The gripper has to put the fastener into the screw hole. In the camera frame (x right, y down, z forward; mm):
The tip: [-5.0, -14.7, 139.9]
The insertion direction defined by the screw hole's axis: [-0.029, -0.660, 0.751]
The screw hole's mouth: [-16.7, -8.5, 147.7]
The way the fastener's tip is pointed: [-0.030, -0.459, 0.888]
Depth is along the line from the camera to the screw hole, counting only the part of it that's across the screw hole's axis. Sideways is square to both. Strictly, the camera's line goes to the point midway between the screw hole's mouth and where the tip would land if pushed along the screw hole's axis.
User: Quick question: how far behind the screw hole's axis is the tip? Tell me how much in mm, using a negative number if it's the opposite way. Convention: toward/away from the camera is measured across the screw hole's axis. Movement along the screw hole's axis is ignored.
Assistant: -11

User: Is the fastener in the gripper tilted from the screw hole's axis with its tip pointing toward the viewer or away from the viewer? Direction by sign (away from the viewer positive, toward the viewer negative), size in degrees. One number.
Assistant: 14

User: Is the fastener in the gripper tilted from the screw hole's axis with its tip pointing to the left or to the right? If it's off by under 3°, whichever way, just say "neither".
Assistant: neither

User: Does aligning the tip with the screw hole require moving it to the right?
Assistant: no
